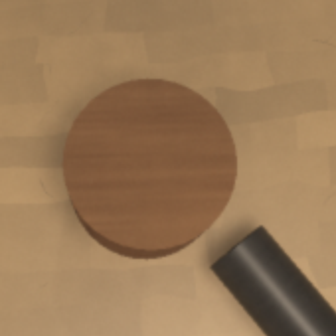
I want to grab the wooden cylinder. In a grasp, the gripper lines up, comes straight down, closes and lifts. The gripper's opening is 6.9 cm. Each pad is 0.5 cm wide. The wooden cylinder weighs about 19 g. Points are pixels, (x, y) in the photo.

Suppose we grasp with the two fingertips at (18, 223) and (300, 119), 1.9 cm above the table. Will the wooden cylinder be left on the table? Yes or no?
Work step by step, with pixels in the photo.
Way in: clear.
The fingers overlap it by 1.1 cm from their tips.
Width at the pads: 3.7 cm
Once gripped, the pads press on it head-on.
Weight: about 19 g
Center of mass: (146, 174), 0.1 cm horizontally from the middle of where it's gripped
The pads can hold that.
Answer: No
